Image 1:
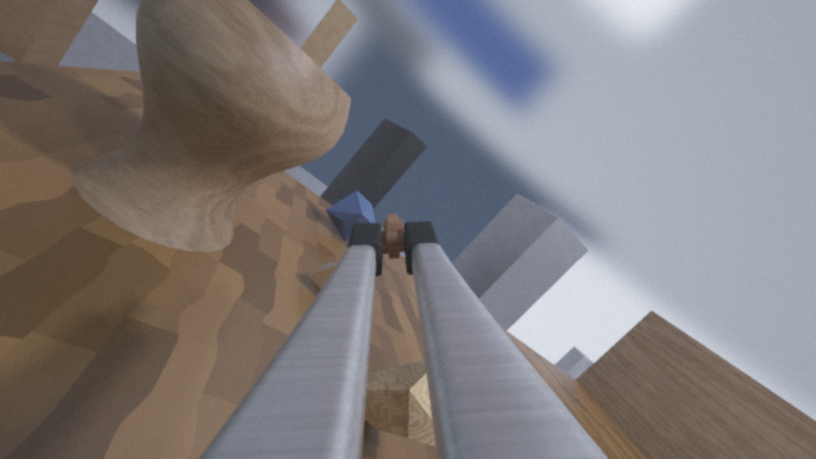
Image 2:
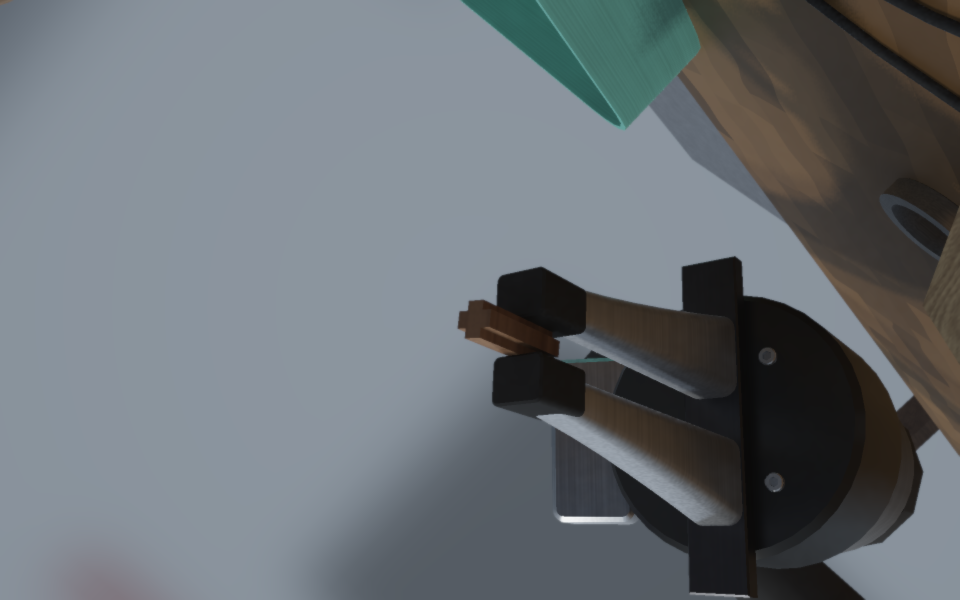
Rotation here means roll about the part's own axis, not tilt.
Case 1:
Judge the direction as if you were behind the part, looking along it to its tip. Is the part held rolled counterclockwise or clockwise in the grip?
counterclockwise
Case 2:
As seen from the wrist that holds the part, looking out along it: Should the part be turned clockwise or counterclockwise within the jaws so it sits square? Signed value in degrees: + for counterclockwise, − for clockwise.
-4.6
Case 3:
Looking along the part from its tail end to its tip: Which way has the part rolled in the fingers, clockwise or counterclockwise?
counterclockwise
